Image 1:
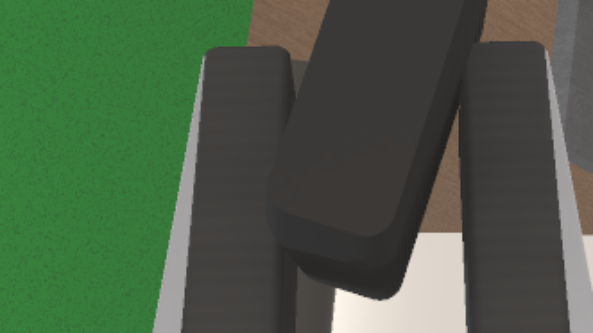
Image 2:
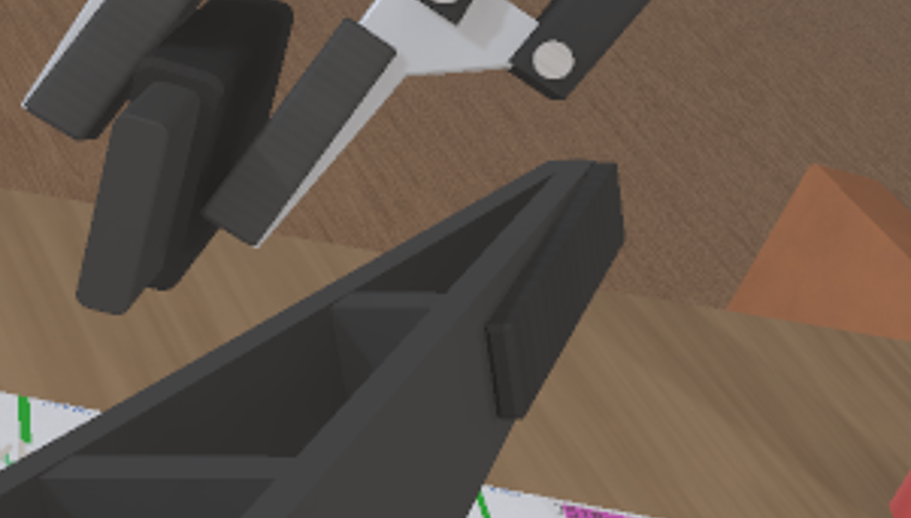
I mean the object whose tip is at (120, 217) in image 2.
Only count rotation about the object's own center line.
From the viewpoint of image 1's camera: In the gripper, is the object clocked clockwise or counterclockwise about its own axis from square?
Clockwise
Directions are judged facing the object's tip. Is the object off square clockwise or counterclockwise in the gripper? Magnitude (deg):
19 deg counterclockwise
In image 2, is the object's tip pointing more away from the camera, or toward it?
Toward
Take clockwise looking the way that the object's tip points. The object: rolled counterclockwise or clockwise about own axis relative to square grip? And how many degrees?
19 deg clockwise
